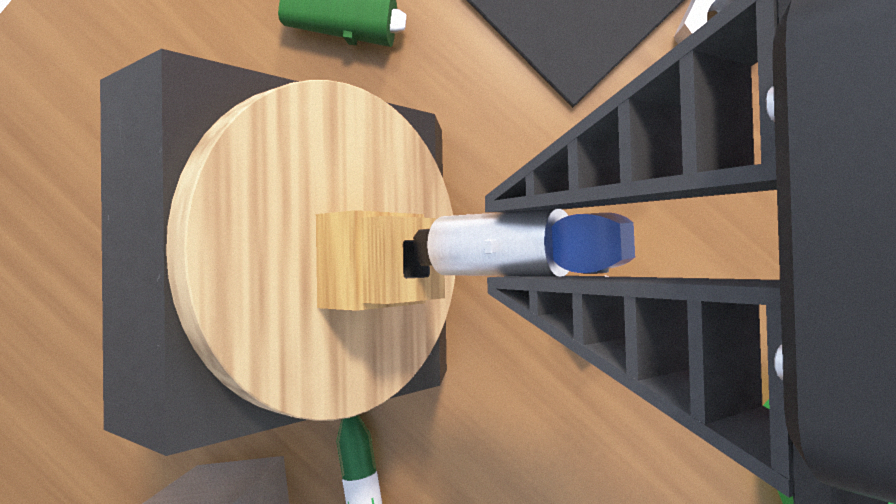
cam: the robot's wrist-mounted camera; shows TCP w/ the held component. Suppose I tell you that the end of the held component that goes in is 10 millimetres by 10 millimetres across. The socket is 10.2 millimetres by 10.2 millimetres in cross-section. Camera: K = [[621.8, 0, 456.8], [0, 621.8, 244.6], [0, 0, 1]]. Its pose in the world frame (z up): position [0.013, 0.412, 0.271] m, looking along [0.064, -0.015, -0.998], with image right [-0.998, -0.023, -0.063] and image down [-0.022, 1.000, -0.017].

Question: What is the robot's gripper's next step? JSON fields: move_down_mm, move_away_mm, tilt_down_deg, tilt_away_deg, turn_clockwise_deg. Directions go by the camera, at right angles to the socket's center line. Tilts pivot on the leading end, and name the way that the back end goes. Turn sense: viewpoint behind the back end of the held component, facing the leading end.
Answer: {"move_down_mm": 3.5, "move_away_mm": -1.4, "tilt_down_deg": 0, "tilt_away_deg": 0, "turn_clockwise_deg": 4}

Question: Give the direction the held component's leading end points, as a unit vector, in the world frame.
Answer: [0.80, 0.03, -0.60]

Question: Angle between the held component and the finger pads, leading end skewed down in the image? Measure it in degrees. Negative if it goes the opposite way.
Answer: 0

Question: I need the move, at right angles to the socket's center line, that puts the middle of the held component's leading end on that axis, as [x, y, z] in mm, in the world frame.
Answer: [0.7, 3.6, 1.1]

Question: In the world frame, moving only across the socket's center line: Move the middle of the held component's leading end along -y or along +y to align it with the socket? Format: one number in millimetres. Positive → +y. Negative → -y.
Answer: 3.6

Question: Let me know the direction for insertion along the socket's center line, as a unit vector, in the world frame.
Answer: [0.80, 0.04, -0.60]

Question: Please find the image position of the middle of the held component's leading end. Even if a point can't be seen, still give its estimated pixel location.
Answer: (421, 246)

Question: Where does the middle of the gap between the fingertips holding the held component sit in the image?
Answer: (506, 244)

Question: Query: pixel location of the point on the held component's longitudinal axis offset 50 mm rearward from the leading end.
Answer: (578, 242)

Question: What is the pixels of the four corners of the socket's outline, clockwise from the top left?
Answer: (403, 240), (428, 241), (429, 276), (404, 277)

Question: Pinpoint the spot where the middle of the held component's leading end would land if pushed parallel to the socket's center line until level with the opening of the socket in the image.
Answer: (419, 246)
